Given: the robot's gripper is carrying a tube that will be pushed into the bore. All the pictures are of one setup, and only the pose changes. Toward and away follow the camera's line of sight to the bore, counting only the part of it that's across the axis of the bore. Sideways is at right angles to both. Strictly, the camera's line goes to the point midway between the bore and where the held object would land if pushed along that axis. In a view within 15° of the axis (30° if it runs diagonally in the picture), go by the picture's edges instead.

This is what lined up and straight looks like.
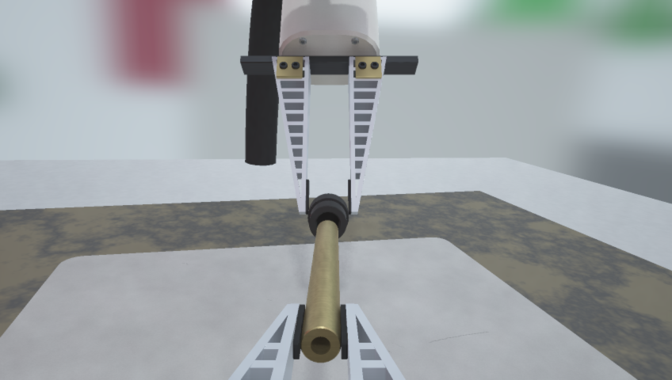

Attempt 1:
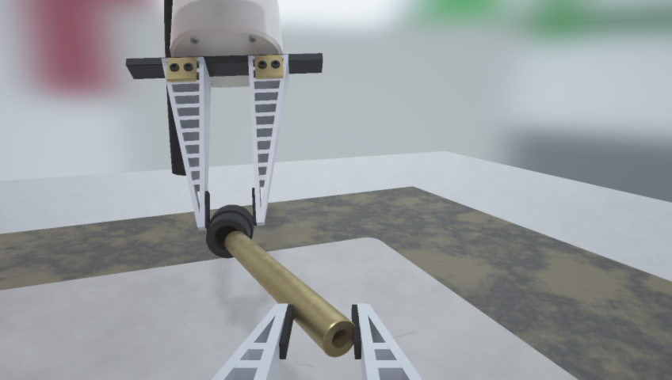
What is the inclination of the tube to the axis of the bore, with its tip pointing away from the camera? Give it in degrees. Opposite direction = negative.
9.4
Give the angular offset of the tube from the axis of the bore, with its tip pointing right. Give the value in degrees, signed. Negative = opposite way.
-20.0
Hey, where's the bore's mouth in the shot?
(227, 238)

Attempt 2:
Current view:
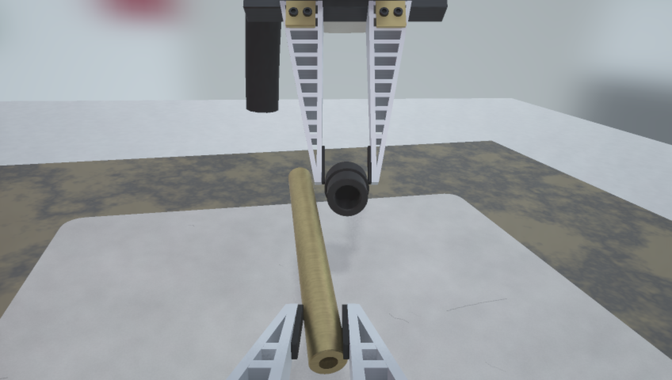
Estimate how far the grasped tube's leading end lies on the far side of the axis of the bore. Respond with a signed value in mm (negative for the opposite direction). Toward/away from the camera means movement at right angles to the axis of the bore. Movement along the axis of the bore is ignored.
-9.4
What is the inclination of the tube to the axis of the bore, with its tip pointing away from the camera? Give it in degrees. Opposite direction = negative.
-11.6
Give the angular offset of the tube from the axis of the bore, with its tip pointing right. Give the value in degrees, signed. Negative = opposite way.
-9.7
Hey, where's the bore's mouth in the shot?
(347, 197)

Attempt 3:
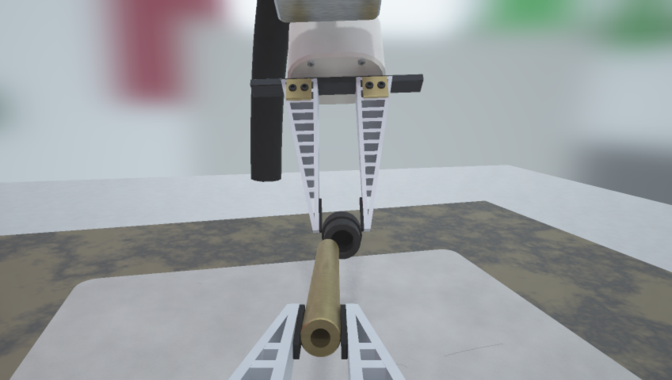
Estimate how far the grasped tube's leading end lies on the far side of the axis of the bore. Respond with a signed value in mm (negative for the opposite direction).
-0.6
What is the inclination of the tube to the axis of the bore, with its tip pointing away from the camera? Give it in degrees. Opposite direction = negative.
5.2
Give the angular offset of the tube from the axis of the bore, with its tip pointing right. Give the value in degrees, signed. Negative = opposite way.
0.1
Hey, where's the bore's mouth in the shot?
(342, 241)

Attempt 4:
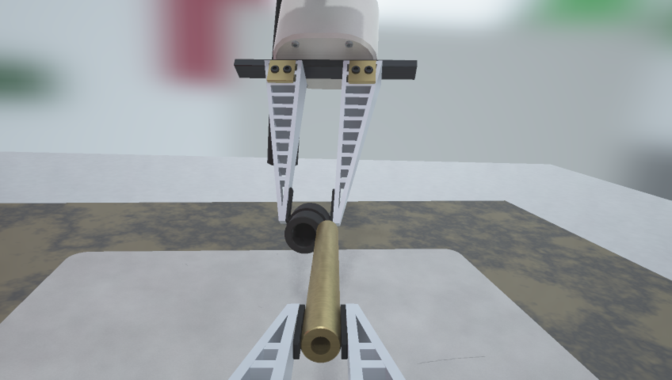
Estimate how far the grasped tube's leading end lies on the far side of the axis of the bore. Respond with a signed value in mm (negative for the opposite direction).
-8.1
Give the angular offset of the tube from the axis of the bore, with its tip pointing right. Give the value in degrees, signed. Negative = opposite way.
-5.1
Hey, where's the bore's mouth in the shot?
(303, 235)

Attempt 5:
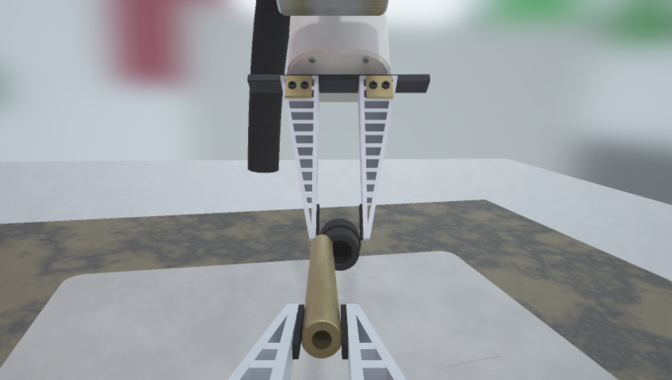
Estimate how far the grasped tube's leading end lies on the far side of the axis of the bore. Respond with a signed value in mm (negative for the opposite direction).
-5.0
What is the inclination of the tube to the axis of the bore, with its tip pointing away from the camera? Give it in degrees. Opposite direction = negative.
5.4
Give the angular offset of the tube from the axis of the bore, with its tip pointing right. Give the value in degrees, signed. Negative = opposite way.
-1.7
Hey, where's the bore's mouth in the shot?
(339, 252)
